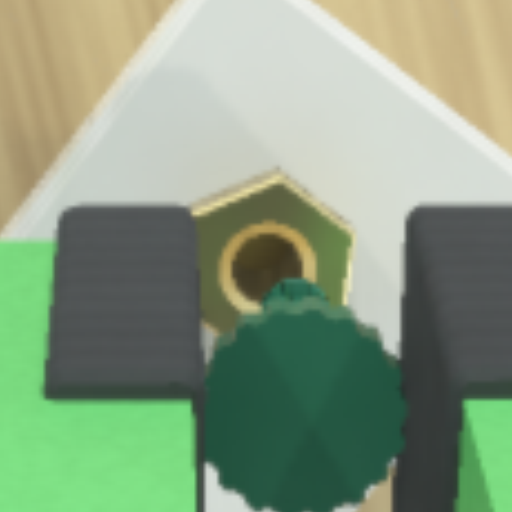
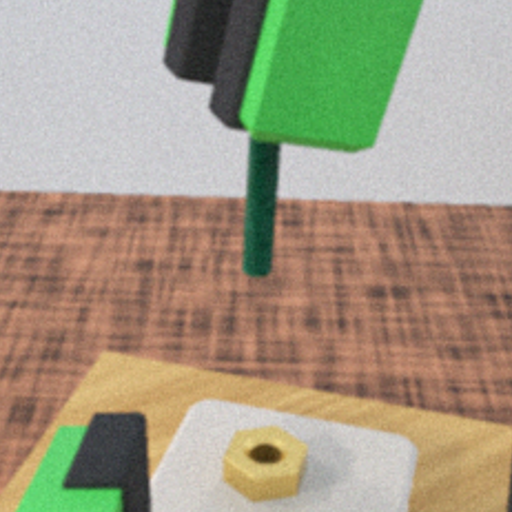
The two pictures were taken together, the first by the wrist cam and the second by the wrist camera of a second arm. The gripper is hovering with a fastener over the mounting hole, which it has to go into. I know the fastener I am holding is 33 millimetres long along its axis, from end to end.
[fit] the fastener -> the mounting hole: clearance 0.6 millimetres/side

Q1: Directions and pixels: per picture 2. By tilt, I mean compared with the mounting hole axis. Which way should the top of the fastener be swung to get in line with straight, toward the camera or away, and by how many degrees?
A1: Away from the camera, 3°
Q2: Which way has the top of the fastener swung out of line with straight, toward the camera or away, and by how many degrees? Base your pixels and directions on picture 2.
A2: Toward the camera, 3°
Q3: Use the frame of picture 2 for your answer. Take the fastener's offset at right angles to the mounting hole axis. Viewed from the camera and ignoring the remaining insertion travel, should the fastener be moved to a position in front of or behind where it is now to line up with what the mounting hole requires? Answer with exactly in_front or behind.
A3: behind
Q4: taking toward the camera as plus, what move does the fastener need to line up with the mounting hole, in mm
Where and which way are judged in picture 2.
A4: -1.4 mm
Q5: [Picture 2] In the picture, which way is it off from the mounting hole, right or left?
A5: left
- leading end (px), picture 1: [295, 312]
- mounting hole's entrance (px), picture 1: [268, 271]
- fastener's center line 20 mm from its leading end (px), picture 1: [298, 370]
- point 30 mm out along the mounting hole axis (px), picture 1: [289, 336]
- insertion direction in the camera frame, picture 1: [0.04, -0.14, 0.99]
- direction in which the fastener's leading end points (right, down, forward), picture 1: [0.10, -0.14, 0.99]
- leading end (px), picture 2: [256, 270]
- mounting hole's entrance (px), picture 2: [266, 449]
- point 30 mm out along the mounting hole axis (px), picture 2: [273, 311]
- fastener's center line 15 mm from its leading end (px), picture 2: [262, 183]
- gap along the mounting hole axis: 38.5 mm
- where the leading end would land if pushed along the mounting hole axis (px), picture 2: [250, 454]
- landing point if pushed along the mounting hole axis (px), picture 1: [267, 233]
